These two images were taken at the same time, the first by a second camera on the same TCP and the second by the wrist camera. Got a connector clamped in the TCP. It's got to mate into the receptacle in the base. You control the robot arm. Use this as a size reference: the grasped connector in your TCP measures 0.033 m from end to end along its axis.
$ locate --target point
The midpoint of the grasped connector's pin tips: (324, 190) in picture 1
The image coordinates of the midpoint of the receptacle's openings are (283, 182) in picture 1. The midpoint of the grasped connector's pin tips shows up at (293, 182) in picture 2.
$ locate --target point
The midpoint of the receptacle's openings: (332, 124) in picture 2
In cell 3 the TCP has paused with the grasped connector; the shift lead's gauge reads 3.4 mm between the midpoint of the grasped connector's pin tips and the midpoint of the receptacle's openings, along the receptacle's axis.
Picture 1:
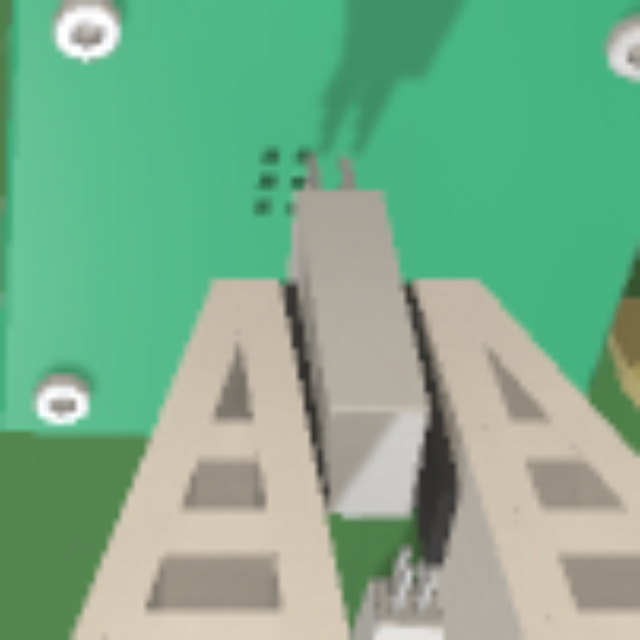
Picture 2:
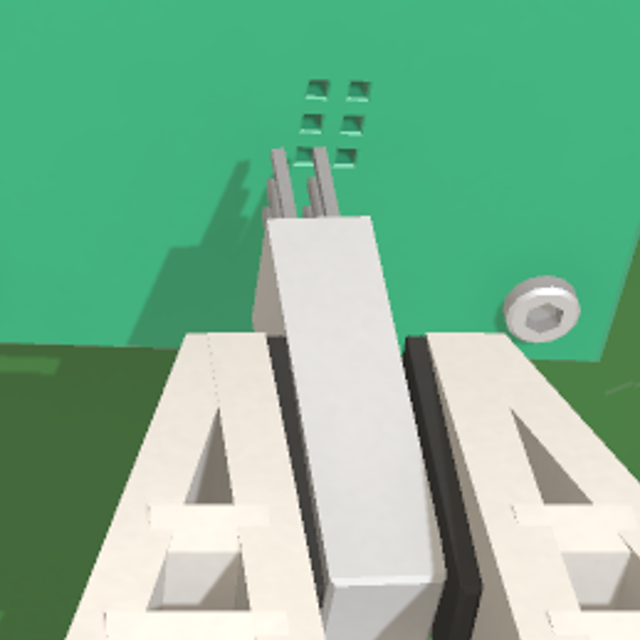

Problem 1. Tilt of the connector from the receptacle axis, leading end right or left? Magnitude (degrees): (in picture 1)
1 degree right

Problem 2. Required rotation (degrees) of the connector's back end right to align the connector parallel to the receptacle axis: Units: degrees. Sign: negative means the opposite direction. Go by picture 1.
+1
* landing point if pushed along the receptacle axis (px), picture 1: (319, 163)
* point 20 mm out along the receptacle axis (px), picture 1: (312, 359)
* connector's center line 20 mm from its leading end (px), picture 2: (341, 434)

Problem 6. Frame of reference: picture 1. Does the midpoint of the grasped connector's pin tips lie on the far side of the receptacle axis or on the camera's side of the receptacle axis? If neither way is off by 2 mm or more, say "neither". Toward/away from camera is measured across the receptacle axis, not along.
neither

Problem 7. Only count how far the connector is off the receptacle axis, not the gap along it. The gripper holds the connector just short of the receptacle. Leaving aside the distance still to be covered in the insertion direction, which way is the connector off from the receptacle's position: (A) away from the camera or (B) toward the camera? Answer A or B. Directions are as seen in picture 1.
B

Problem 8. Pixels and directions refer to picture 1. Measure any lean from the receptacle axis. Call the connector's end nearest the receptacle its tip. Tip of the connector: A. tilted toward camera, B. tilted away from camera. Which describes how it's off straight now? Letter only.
B

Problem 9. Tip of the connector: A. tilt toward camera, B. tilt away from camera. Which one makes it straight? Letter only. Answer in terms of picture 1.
A

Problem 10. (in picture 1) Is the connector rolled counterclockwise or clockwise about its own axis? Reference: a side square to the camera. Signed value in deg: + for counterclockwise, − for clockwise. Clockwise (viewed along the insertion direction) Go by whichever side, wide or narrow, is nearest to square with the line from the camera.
-13
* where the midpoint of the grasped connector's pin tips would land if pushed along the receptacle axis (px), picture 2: (287, 149)

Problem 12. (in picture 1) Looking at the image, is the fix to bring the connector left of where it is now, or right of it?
The fix is to bring it left.

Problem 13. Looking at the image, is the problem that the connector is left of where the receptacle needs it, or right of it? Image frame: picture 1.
It's right of it.
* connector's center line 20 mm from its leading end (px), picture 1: (350, 342)
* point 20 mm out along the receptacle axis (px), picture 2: (374, 335)

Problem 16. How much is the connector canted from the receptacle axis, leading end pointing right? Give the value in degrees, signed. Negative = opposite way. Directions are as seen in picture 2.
0
